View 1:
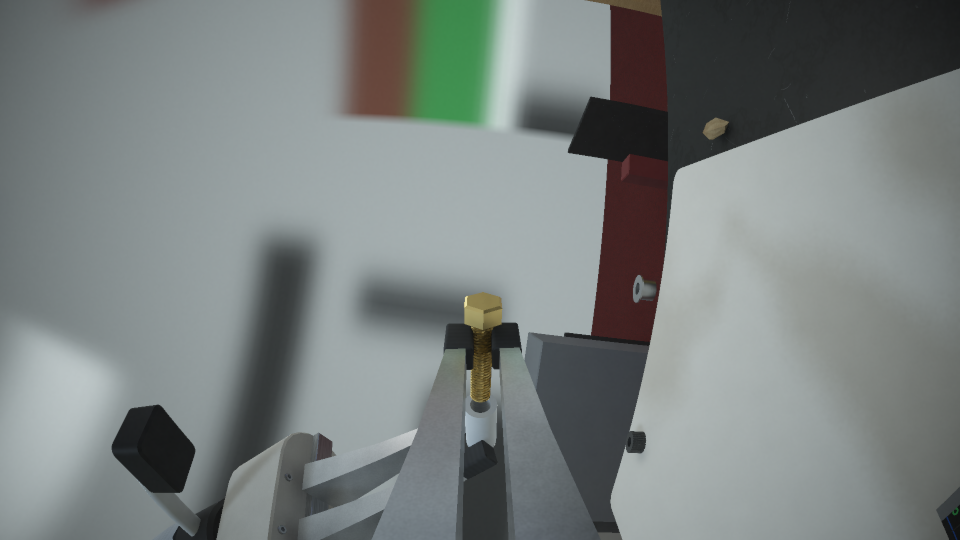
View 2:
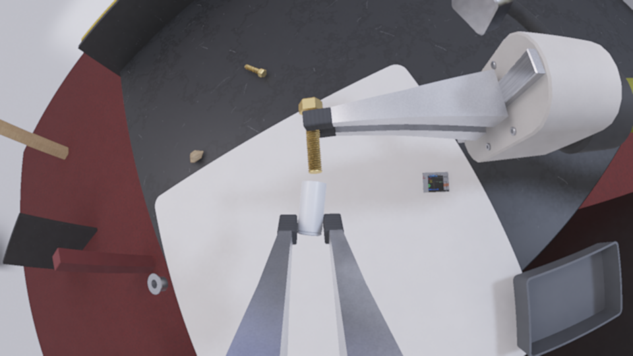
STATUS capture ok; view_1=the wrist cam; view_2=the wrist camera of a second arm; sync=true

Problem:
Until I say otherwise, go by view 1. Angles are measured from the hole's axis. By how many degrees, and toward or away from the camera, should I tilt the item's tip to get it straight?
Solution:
10 degrees, away from the camera.
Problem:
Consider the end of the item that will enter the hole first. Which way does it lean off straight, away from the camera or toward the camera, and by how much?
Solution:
Toward the camera, 10°
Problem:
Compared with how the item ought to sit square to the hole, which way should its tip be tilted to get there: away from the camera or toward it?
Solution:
Away from the camera
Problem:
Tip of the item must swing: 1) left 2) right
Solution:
2
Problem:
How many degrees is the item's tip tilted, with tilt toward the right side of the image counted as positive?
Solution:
-2°
